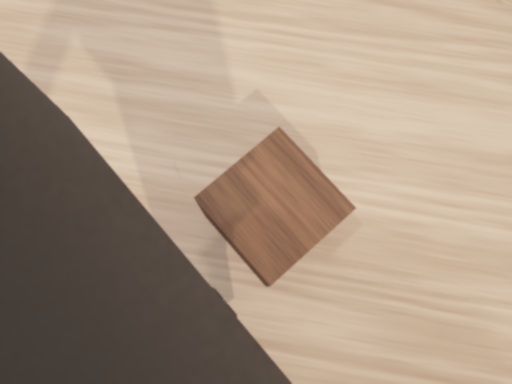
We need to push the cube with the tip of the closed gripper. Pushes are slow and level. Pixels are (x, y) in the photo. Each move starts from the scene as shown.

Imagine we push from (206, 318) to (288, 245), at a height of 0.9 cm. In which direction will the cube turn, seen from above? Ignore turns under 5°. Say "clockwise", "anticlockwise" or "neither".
anticlockwise

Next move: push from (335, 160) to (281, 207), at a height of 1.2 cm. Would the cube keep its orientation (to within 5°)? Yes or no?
Yes

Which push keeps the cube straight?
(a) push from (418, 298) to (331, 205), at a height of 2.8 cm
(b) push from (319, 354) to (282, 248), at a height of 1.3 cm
(b)

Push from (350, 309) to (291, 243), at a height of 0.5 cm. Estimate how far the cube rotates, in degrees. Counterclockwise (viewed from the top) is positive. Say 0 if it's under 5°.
0

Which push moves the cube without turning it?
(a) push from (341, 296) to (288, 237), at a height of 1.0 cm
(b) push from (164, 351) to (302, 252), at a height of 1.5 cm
(a)

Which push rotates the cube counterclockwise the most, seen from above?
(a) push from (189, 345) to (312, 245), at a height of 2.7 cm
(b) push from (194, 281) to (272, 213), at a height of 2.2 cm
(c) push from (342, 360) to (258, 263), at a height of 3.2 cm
(a)

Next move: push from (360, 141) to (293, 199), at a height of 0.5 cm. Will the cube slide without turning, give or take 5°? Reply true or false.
true

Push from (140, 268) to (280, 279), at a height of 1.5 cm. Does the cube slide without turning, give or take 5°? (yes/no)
no

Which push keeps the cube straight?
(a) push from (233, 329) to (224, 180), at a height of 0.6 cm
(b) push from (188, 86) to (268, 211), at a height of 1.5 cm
(b)
